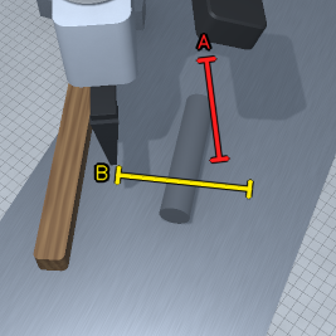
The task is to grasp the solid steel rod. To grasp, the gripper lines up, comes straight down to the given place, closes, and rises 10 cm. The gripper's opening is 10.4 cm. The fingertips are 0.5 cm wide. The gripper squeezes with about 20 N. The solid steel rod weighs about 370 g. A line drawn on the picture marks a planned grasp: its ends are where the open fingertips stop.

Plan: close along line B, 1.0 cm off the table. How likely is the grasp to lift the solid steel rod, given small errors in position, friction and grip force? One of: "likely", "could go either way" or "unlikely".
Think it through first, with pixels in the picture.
Open fingertips: (118, 175) and (249, 189)
Way in: clear.
The fingers overlap it by 1.3 cm from their tips.
Width at the pads: 2.3 cm
Once gripped, the pads press on it head-on.
Weight: about 370 g
Center of mass: (187, 156), 2.3 cm horizontally from the middle of where it's gripped
The pads can hold that.
Answer: likely
